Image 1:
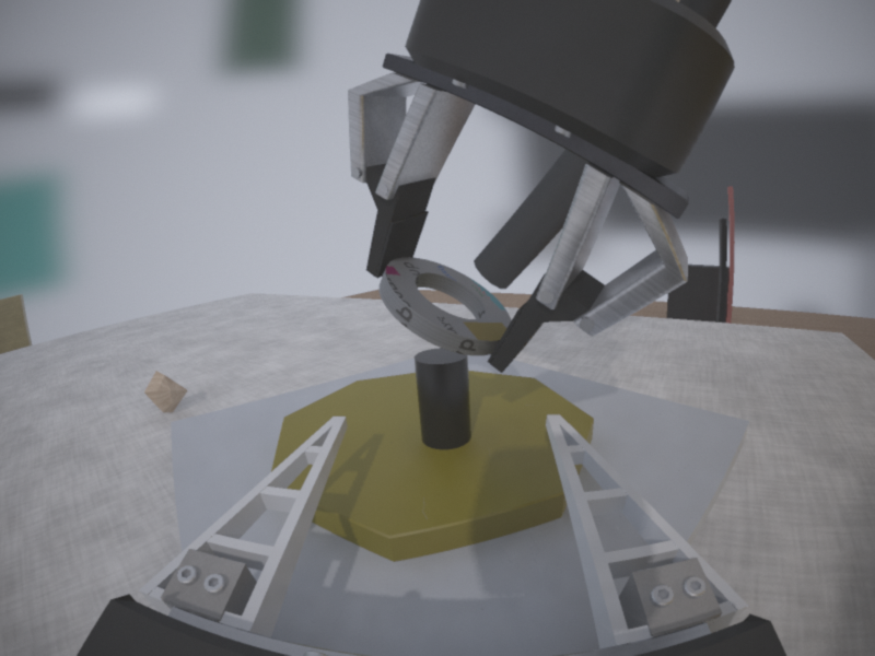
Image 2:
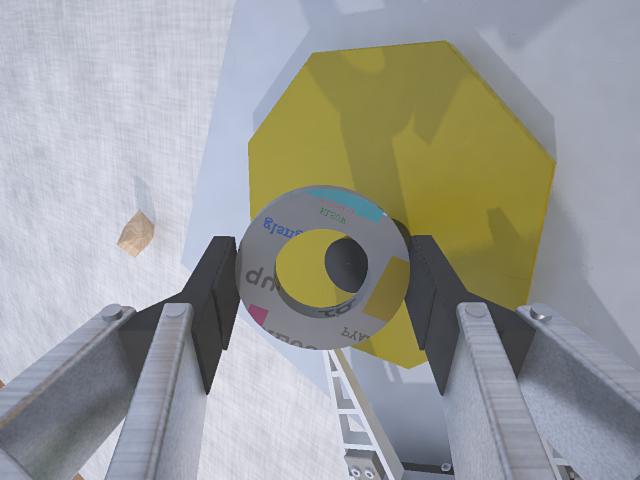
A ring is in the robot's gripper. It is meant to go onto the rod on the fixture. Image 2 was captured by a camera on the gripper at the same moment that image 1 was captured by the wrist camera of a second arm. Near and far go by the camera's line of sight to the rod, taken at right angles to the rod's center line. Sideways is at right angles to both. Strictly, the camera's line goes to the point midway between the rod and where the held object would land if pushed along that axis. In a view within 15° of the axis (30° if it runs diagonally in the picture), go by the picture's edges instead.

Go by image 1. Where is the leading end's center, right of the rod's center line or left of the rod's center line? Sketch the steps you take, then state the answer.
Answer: Leading end at (443, 309), rod at (440, 355)
Gap along the axis ≈ 17.9 mm
Pushed straight on, it lands at (445, 351)
Its miss has a component of 5.3 px right
Scale that way ≈ 2.41 px/mm
Offset = 5.3 / 2.41 = 2.2 mm
Final answer: right

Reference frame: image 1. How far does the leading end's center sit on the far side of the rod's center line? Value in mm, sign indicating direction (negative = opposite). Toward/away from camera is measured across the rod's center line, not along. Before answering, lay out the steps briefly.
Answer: Image 1: leading end at (443, 309), rod at (440, 355)
Image 2: leading end at (321, 266), rod at (348, 266)
Let g be the gap along the axis, d the offset away from image 1's camera, and s the offset to the right in image 1
s ≈ 2.2 mm
In image 1 it looks 18.6 mm out along the axis: 0.95 g + 0.3 d = 18.6
In image 2 it looks -4.8 mm across the axis (down is positive): -0.98 d + 0.18 s = -4.8
Solving: g = 17.9 mm, d = 5.3 mm
Final answer: 5.3

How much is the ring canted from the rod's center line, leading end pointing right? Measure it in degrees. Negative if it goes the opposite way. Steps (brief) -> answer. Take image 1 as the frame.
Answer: Leading end at (443, 309)
10 mm back along its center line: (453, 290)
If it were straight, that would be at (441, 285)
The difference has a component of 11.7 px right
At about 2.48 px/mm, that's 11.7 / 2.48 = 4.7 mm
Its back end leans asin(4.7 / 10) = 28° that way, so its leading end points left
Final answer: -28

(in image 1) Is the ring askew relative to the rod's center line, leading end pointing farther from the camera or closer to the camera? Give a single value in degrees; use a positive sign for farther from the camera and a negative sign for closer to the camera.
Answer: 19
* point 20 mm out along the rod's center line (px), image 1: (437, 307)
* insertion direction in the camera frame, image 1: [0.07, 0.98, 0.21]
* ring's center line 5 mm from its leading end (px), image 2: (322, 272)
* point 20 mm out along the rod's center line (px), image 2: (319, 283)
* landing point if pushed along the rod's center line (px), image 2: (347, 251)
